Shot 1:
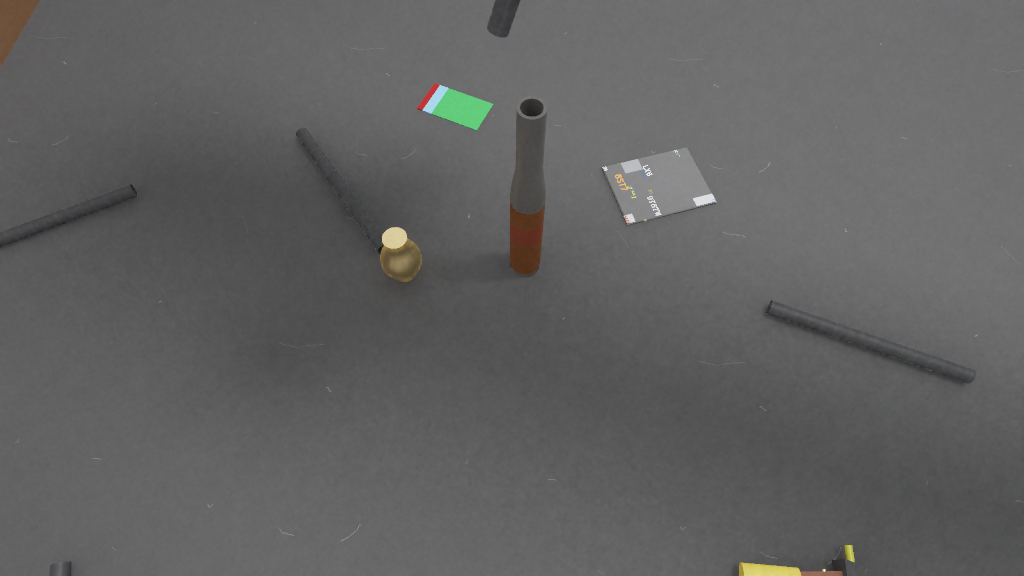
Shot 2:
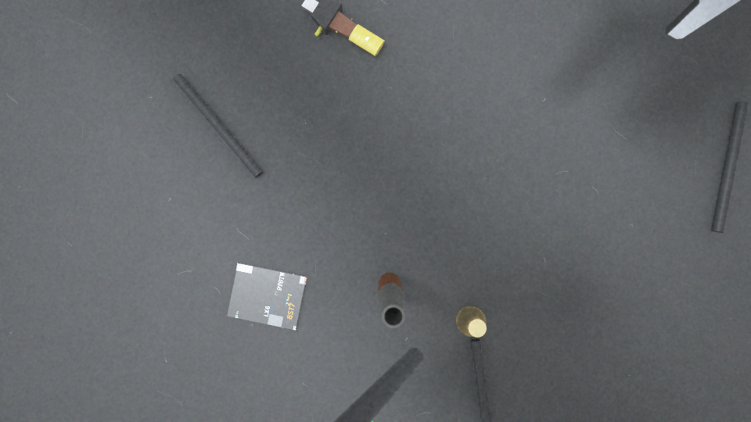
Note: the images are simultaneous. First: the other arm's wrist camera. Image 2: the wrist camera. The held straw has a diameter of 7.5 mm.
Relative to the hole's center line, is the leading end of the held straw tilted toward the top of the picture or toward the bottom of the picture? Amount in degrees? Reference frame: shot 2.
1 deg up

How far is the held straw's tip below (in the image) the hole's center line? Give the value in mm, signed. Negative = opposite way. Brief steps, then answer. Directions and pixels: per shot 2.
Leading end at [414, 356], hole at [393, 316]
Gap along the axis ≈ 29.5 mm
Pushed straight in, it lands at [410, 338]
Its miss has a component of 21.6 px toward the bottom of the picture
Scale that way ≈ 2.07 px/mm
Offset = 21.6 / 2.07 = 10.4 mm
Final answer: 10.4

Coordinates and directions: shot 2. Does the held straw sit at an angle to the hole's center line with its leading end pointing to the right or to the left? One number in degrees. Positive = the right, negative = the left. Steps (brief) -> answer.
Leading end at [414, 356]
50 mm back along its center line: [368, 405]
If it were straight, that would be at [427, 407]
The difference has a component of 58.0 px to the left
At about 3.24 px/mm, that's 58.0 / 3.24 = 17.9 mm
Its tail end leans asin(17.9 / 50) = 21° that way, so its leading end points to the right
Final answer: 21

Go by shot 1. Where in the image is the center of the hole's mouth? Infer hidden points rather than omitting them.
[531, 107]

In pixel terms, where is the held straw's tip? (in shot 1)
[497, 30]

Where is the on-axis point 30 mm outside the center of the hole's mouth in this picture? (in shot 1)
[534, 41]

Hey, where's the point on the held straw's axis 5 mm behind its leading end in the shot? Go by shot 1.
[502, 16]

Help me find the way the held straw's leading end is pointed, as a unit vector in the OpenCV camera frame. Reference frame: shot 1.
[-0.31, 0.59, 0.75]

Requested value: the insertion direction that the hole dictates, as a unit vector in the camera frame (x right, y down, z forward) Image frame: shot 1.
[0.00, 0.46, 0.89]

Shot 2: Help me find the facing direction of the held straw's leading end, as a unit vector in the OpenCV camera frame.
[0.37, 0.01, 0.93]

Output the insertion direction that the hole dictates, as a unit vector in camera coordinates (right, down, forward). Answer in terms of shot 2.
[0.02, 0.03, 1.00]

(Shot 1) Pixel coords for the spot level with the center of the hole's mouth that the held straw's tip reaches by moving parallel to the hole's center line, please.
[499, 96]

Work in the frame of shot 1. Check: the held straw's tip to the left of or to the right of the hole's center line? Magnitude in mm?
12.2 mm left

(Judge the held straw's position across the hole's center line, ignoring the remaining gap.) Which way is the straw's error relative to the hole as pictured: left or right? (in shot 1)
Left
